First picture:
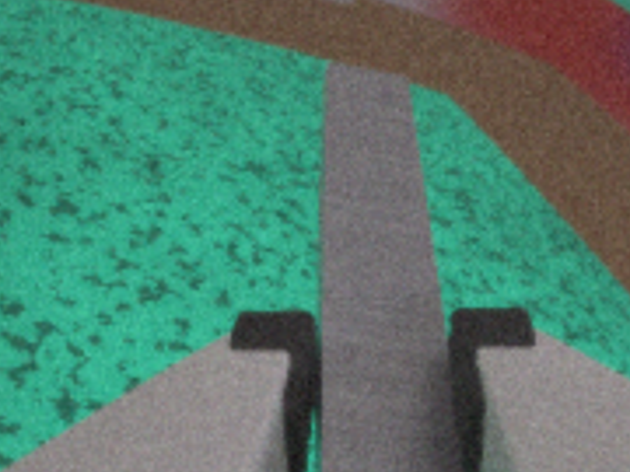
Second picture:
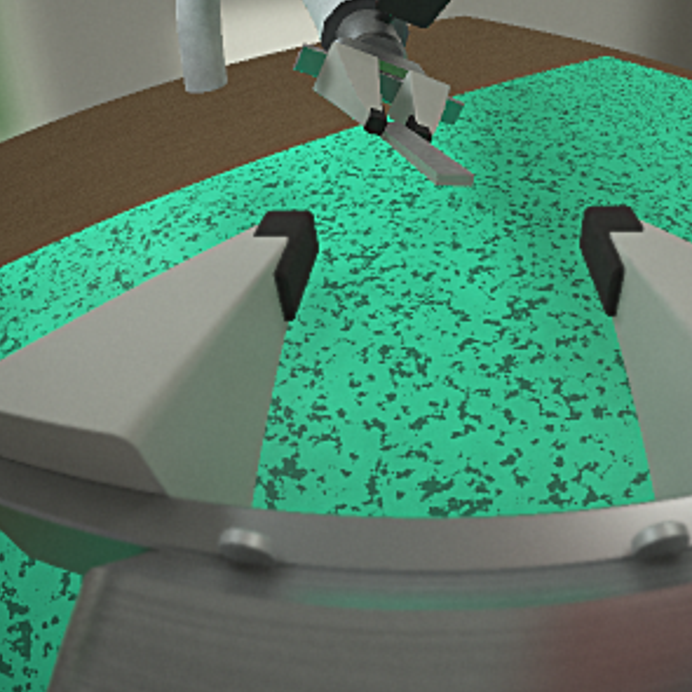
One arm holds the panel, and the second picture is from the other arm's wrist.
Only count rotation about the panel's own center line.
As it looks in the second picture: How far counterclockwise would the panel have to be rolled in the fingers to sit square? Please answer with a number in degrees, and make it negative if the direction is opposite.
-14.3
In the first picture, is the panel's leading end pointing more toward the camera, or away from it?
away
